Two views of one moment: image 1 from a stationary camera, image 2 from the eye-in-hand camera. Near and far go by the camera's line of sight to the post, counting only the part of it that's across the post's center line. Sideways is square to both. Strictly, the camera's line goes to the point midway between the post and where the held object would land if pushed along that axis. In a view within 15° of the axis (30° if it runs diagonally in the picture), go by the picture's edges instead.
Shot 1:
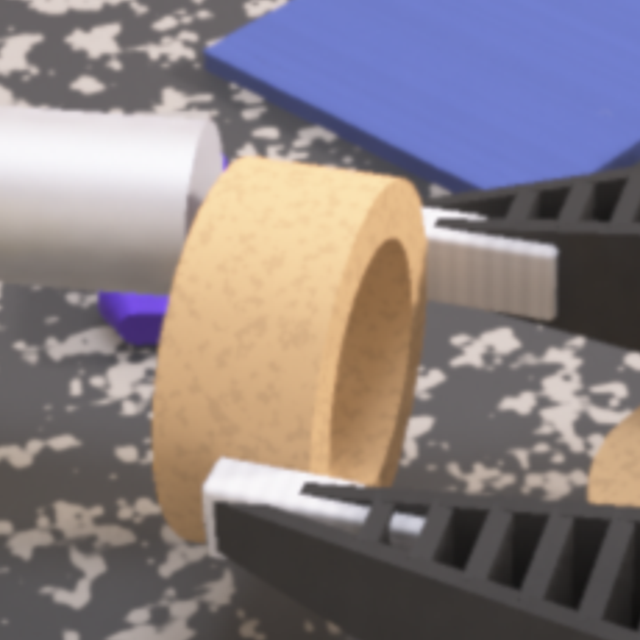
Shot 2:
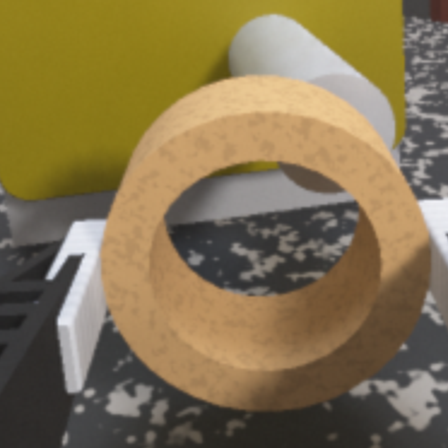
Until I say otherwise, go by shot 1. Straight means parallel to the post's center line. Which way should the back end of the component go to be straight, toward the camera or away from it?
Away from the camera, by 7°.

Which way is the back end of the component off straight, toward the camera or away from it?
Toward the camera, by 7°.

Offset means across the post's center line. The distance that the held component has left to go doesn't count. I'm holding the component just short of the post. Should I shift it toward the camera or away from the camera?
I should shift it away from the camera.

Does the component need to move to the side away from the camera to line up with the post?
Yes

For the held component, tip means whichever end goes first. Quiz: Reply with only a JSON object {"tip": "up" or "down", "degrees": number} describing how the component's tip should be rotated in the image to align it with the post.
{"tip": "down", "degrees": 5}

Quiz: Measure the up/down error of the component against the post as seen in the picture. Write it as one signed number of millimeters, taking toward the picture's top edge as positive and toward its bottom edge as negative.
-16 mm

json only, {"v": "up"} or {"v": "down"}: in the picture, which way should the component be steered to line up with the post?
{"v": "up"}

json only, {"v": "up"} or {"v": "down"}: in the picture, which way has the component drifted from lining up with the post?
{"v": "down"}
